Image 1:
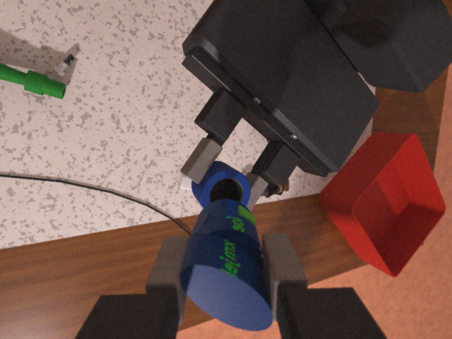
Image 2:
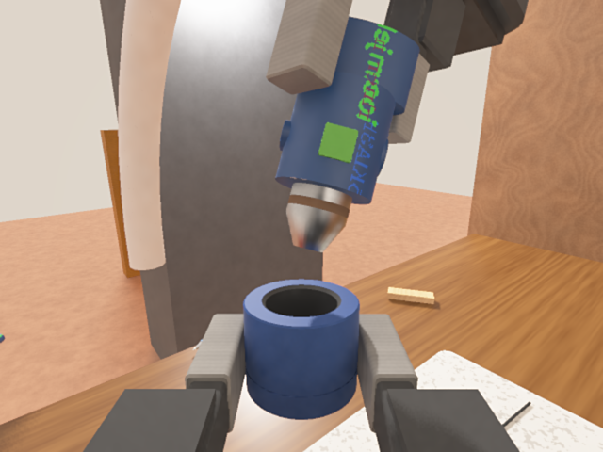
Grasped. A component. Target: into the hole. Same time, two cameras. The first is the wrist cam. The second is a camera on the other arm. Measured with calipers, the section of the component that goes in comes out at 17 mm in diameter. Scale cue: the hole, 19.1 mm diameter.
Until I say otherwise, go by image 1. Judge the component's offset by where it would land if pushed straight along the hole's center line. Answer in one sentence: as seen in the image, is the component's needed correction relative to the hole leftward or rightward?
Its needed correction is rightward.
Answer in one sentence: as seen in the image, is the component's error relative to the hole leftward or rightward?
Its error is leftward.
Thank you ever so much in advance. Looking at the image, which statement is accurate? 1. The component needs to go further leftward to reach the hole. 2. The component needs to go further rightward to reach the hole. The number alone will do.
2
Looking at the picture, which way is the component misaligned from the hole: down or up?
Down
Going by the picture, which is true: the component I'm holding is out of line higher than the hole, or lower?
lower
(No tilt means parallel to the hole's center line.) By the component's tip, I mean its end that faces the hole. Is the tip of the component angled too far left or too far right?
Too far right
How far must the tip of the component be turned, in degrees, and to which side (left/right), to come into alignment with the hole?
20 degrees, left
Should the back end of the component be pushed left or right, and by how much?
Right, 20°
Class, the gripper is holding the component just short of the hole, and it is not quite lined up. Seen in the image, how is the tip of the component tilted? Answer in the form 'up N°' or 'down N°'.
up 2°
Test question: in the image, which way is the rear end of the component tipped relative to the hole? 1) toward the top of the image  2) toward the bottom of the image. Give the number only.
2
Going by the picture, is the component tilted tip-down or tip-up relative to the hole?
tip-up
